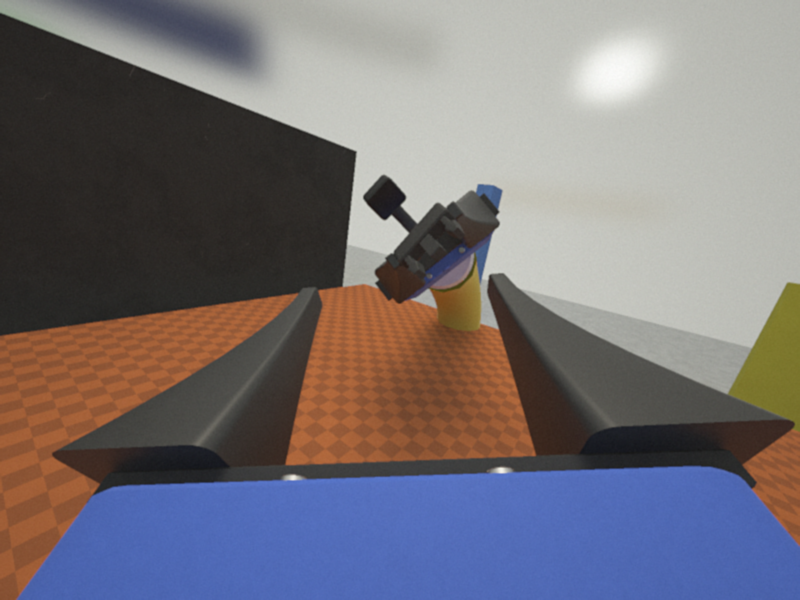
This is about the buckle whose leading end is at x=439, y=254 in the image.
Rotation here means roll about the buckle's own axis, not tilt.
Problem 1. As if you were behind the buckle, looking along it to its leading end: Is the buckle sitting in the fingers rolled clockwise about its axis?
Yes
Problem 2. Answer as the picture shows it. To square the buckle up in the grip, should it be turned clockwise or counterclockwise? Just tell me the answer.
Clockwise
